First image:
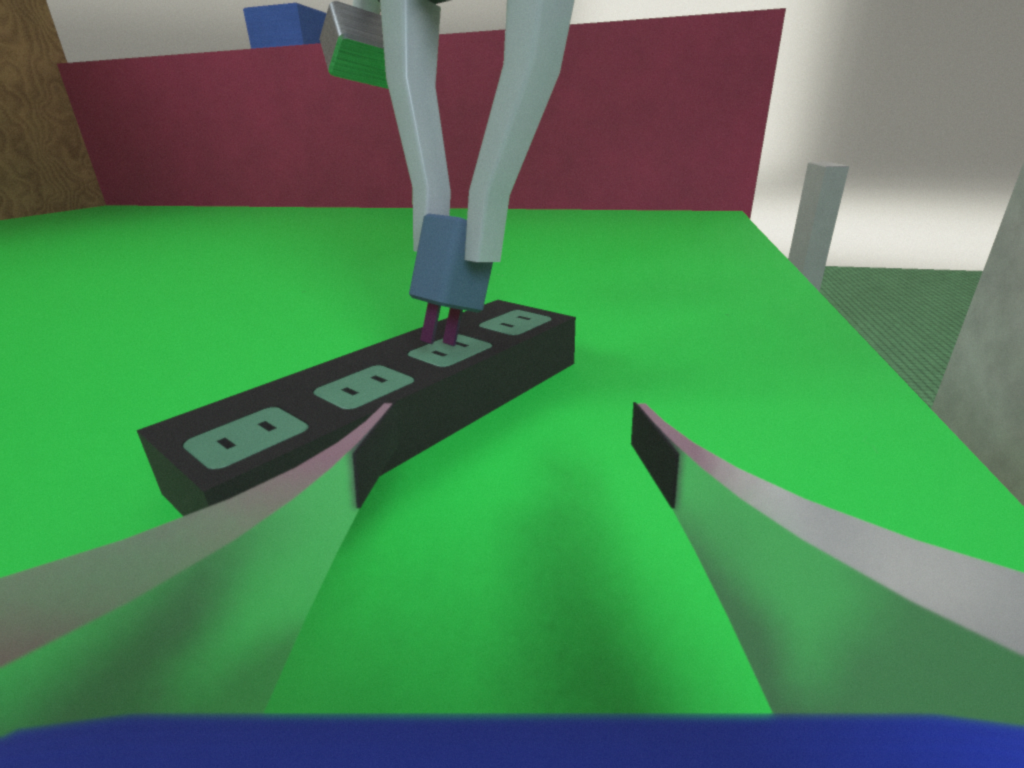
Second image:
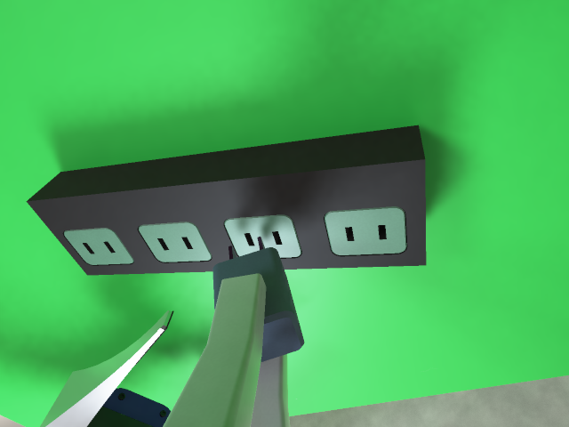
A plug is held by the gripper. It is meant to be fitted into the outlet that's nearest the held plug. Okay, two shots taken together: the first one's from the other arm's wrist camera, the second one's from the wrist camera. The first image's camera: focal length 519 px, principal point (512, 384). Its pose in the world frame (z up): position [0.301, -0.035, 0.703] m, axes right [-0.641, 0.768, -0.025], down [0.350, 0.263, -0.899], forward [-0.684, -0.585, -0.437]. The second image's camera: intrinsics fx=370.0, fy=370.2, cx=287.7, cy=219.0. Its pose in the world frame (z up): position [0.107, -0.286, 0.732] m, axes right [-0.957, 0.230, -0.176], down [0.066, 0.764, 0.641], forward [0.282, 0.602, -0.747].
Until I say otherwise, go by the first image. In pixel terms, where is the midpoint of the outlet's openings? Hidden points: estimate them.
(450, 348)

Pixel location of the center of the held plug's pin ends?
(437, 343)

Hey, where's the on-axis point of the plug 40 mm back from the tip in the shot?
(458, 245)

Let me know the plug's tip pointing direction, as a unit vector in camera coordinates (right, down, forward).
[-0.22, 0.96, 0.16]

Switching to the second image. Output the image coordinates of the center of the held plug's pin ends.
(246, 246)

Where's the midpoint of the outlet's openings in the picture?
(263, 238)

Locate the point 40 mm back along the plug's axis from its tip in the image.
(258, 321)

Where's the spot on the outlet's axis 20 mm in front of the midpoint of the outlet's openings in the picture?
(251, 273)

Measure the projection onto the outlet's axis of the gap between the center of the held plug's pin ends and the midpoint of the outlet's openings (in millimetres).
4.3 mm

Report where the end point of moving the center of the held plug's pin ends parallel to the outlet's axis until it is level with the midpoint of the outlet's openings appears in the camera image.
(249, 239)

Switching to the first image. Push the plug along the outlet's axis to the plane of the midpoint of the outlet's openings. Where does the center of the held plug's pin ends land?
(438, 353)

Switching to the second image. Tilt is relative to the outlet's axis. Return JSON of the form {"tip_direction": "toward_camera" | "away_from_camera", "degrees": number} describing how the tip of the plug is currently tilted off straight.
{"tip_direction": "away_from_camera", "degrees": 11}

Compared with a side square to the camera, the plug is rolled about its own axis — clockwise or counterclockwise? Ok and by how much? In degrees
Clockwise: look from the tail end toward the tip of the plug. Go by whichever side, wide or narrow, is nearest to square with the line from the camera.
Counterclockwise, 10 degrees

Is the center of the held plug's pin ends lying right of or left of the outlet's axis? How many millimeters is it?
Left, 5.6 mm

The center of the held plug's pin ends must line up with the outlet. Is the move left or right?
Right

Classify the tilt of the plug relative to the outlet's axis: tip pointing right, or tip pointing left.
Left

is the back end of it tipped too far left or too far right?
right

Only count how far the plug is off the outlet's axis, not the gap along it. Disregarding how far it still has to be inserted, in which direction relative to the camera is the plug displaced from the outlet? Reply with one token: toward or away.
away

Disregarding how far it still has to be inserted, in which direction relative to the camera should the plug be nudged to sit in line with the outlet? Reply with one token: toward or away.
toward

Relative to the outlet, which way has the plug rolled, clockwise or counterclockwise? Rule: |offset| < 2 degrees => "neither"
neither

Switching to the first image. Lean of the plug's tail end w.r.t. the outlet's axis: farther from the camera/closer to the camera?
Farther

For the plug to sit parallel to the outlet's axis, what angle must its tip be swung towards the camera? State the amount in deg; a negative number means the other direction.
-14
